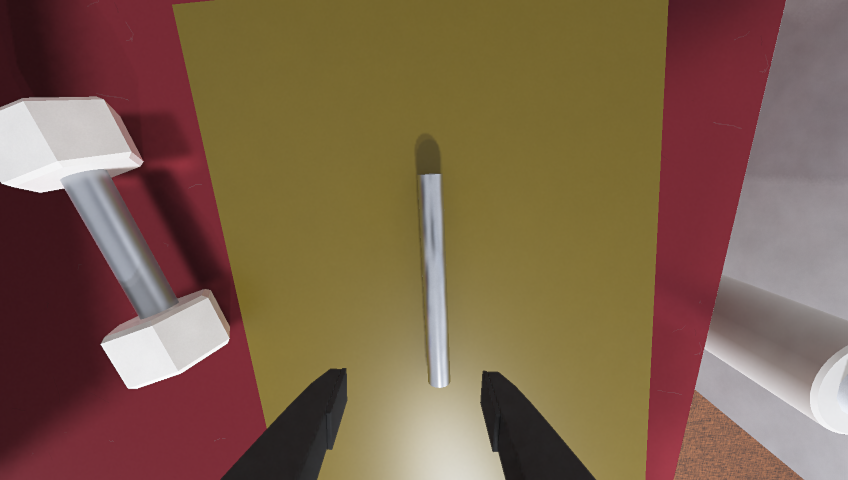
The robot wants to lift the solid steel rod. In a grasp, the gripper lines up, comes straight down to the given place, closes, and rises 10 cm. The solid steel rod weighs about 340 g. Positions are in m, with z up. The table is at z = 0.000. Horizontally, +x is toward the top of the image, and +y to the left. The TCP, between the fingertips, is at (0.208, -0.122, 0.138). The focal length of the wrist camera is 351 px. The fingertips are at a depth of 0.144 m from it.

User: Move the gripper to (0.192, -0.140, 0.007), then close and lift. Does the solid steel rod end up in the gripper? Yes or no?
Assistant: Yes
